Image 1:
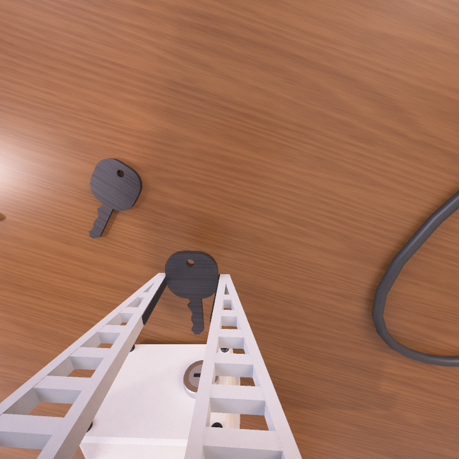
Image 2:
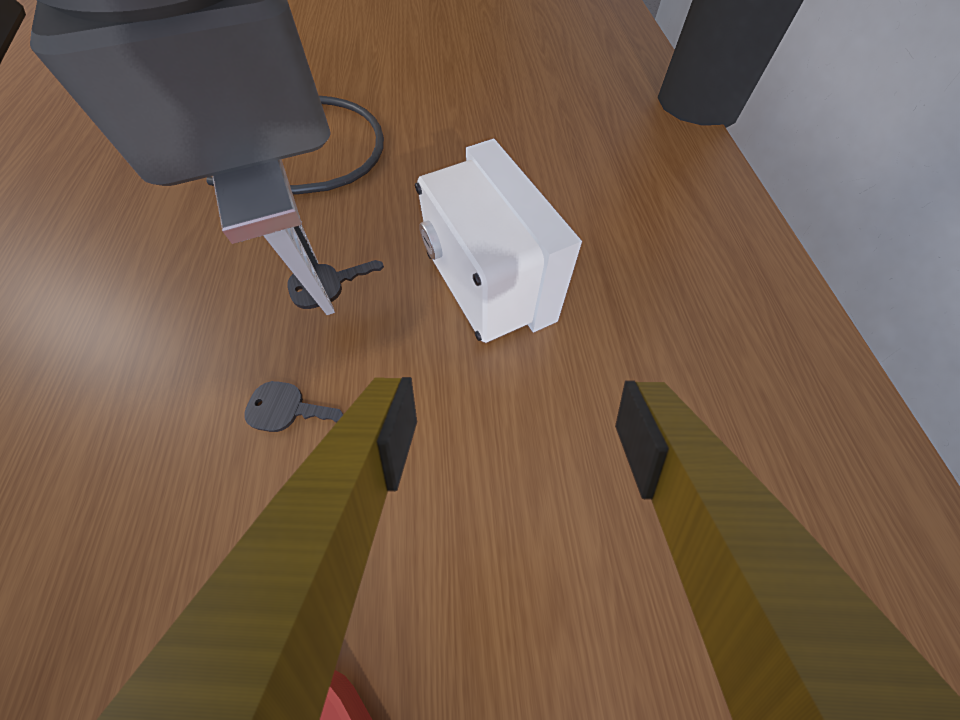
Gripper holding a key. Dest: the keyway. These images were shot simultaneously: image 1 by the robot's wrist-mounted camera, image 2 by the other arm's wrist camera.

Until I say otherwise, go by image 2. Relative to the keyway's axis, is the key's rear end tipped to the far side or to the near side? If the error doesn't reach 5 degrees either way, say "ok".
ok
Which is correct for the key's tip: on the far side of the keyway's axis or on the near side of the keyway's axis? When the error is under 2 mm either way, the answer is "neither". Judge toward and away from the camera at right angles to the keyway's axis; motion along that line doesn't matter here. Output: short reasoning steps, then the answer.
Image 2: tip at [383, 264], keyway at [426, 242]
Image 1: tip at [197, 333], keyway at [200, 375]
Let g be the gap along the axis, d the offset away from image 2's camera, and s the offset downward in image 2
s ≈ 3.0 mm
In image 2 it looks 26.7 mm out along the axis: 0.98 g + 0.2 d = 26.7
In image 1 it looks 1.7 mm across the axis (right is positive): 0.89 d - 0.46 s = 1.7
Solving: g = 26.5 mm, d = 3.5 mm
So: Far side
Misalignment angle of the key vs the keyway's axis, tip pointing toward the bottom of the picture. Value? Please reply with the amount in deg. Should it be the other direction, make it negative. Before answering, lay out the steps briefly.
Tip at [383, 264]
50 mm back along its center line: [290, 293]
If it were straight, that would be at [292, 298]
The difference has a component of 5.2 px toward the top of the picture
At about 2.03 px/mm, that's 5.2 / 2.03 = 2.6 mm
Its rear end leans asin(2.6 / 50) = 3° that way, so its tip points toward the bottom of the picture
So: +3
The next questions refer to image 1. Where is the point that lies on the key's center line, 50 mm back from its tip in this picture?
[190, 252]
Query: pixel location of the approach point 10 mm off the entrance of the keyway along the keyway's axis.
[198, 362]
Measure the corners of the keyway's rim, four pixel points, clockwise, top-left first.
[194, 373], [208, 373], [207, 377], [193, 377]
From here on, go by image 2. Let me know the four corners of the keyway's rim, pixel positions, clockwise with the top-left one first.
[423, 235], [429, 245], [429, 248], [424, 238]
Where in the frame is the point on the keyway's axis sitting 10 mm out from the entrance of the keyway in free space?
[409, 248]
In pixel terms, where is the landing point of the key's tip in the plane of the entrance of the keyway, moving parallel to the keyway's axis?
[427, 247]
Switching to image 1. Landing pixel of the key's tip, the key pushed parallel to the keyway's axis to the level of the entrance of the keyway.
[202, 367]
